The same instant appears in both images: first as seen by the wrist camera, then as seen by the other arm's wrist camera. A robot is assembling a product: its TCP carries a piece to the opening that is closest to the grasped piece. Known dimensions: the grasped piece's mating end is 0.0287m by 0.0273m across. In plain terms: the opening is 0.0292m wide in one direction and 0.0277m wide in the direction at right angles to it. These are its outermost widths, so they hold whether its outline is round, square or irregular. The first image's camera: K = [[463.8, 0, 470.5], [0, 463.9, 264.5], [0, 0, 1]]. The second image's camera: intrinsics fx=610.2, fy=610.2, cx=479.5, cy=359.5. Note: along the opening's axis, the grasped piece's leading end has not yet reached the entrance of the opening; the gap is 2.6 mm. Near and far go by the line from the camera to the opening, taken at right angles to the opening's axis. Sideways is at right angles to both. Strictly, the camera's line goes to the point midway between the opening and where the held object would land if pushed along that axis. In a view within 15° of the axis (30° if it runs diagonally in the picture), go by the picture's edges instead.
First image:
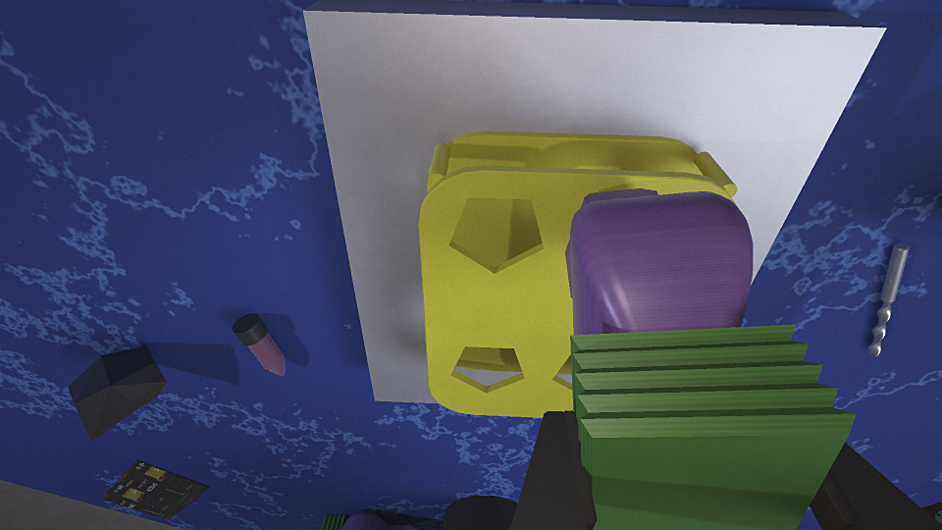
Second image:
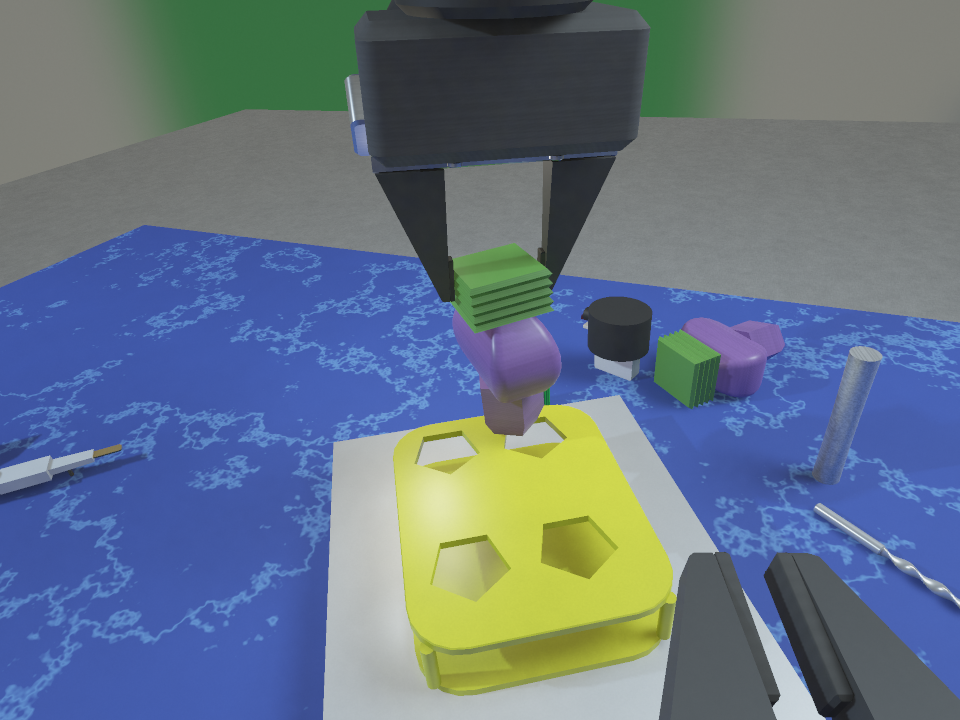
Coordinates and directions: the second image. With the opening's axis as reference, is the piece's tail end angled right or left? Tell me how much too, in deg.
Left, 3 deg

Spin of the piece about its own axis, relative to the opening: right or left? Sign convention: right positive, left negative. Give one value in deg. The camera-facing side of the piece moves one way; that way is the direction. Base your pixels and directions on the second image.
10

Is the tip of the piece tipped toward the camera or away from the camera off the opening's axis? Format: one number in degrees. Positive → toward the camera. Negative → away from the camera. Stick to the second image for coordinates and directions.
1

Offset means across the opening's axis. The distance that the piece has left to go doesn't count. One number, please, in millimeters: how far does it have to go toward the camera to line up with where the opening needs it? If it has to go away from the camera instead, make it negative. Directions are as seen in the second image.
+7 mm

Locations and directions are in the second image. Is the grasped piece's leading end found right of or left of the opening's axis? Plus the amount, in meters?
Left, 0.009 m

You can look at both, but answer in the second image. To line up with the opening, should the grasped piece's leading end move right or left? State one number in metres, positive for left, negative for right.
-0.009
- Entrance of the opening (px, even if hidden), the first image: [630, 239]
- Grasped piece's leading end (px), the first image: [613, 218]
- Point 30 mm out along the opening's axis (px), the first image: [658, 309]
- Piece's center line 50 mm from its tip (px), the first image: [654, 351]
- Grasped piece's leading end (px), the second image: [512, 422]
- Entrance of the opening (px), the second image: [533, 436]
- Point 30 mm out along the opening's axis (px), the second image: [531, 381]
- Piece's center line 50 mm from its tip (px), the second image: [501, 328]
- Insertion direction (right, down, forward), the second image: [0.07, 0.84, 0.54]
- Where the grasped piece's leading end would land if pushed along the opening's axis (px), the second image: [512, 426]
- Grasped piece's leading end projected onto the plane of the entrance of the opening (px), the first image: [611, 214]

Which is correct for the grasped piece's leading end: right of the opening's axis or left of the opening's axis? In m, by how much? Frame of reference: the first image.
Left, 0.002 m

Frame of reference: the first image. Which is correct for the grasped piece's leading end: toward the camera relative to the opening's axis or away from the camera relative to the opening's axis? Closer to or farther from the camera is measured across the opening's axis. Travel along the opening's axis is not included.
Toward
